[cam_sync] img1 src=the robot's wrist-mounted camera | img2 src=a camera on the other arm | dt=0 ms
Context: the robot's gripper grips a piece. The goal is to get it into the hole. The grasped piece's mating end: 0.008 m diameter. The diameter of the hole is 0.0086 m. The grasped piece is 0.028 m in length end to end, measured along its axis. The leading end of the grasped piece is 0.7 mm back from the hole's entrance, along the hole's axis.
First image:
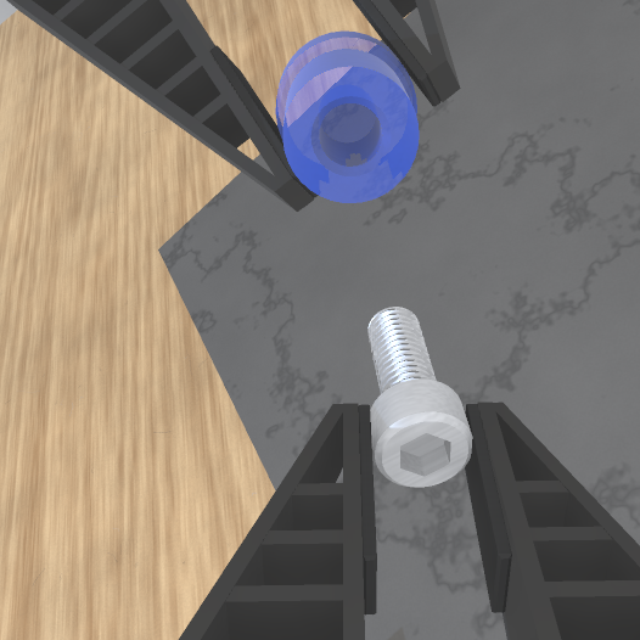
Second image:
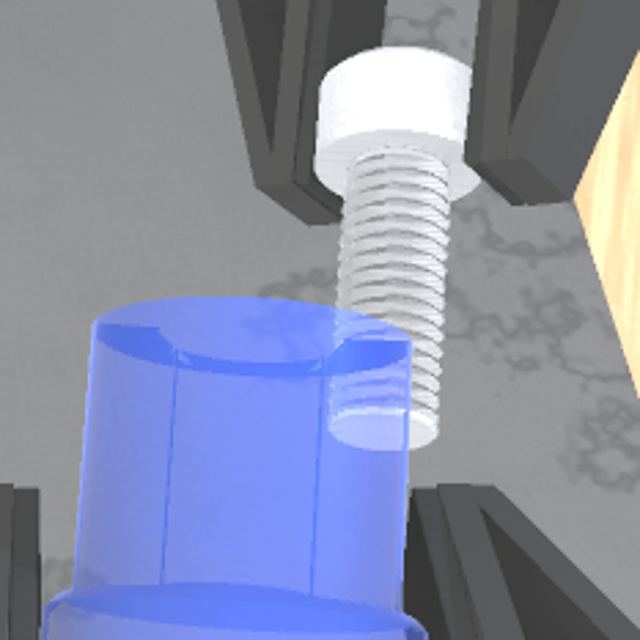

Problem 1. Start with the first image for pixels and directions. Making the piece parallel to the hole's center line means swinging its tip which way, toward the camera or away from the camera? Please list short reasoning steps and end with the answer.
If it were straight, the piece would be seen about 26° from end-on
It's seen about 35° from end-on
Its rear end leans 35 - 26 = 9° away from the camera, so its tip points toward the camera
Answer: away
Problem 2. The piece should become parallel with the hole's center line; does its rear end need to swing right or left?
left
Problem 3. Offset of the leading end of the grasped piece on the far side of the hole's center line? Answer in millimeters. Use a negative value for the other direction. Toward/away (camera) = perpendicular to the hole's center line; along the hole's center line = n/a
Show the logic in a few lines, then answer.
The first image: tip at (393, 327), hole at (351, 137)
The second image: tip at (382, 432), hole at (251, 339)
Let g be the gap along the axis, d the offset away from the first image's camera, and s the offset to the right in the first image
s ≈ 0.9 mm
In the first image it looks 28.2 mm out along the axis: 0.23 g + 0.97 d - 0.02 s = 28.2
In the second image it looks -6.0 mm out along the axis: 0.97 g - 0.23 d - 0.09 s = -6.0
Solving: g = 0.8 mm, d = 28.9 mm
Answer: 28.9
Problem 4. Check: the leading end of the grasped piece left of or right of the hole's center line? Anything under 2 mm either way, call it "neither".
neither
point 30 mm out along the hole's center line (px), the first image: (362, 205)
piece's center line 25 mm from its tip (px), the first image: (420, 437)
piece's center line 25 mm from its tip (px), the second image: (401, 122)
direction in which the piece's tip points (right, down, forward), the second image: [-0.11, 0.92, -0.37]
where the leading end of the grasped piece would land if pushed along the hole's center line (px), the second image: (381, 442)
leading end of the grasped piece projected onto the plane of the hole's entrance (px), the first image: (392, 325)
